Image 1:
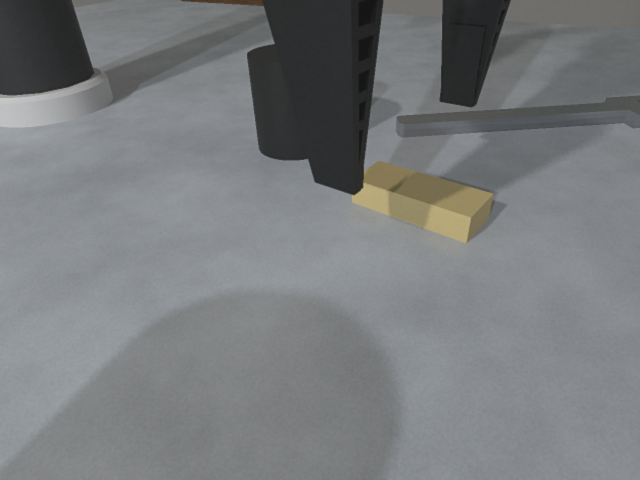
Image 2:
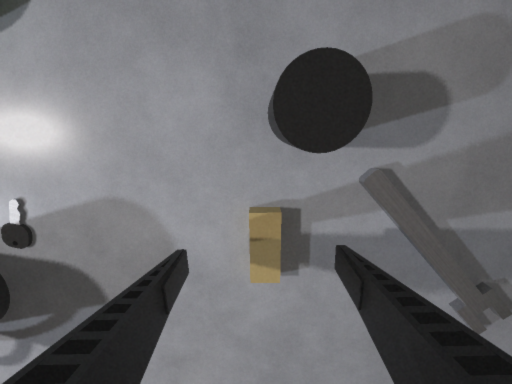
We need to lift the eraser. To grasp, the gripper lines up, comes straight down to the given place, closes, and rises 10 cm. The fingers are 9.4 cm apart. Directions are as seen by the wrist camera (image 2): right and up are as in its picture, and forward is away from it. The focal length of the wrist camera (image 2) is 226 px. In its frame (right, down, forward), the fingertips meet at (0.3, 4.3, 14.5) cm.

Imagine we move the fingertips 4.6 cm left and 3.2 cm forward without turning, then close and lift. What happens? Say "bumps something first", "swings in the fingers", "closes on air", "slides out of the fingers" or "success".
bumps something first

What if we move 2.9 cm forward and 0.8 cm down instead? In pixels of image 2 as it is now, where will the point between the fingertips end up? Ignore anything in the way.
(260, 258)

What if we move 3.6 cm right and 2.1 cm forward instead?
(309, 250)
